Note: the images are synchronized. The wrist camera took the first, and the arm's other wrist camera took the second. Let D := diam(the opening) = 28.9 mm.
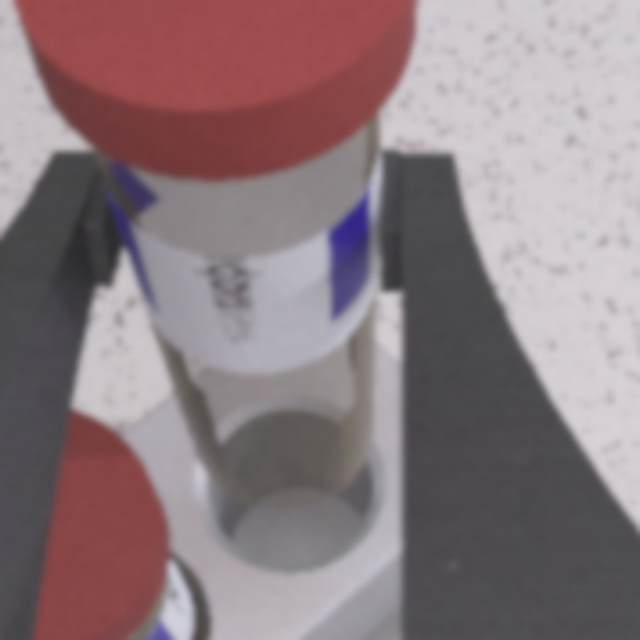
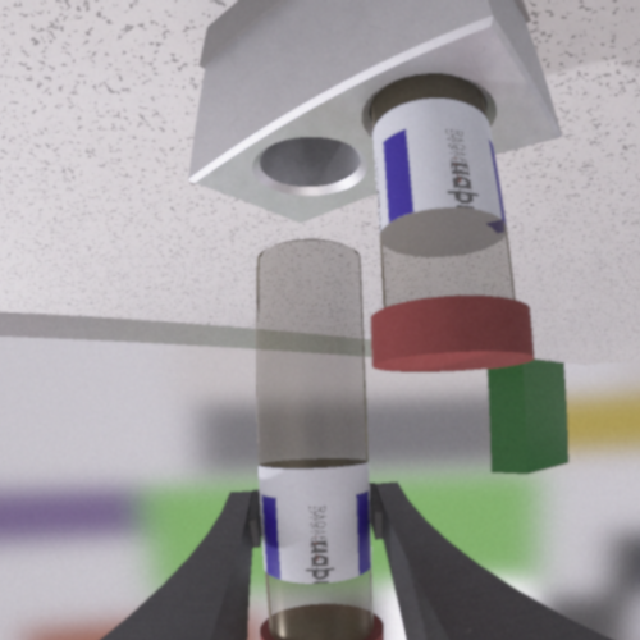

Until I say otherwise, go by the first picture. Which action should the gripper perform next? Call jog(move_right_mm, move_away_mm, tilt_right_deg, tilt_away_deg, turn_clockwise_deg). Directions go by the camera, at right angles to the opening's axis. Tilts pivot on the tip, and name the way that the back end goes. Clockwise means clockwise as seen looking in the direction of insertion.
jog(-0.3, 0.1, 0, 0, 0)

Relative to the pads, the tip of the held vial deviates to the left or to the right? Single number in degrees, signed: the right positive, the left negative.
-1
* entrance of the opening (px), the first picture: [289, 482]
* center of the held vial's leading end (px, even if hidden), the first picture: [282, 426]
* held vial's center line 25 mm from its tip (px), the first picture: [272, 362]
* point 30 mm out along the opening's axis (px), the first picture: [279, 421]
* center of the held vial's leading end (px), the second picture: [308, 256]
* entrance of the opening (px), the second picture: [309, 169]
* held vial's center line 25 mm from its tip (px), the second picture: [310, 349]
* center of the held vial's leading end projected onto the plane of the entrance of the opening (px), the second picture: [308, 169]
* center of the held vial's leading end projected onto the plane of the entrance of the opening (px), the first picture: [291, 482]

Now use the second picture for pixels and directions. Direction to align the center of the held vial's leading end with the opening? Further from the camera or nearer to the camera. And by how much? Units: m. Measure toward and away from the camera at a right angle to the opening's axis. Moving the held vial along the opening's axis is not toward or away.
0.0000 m
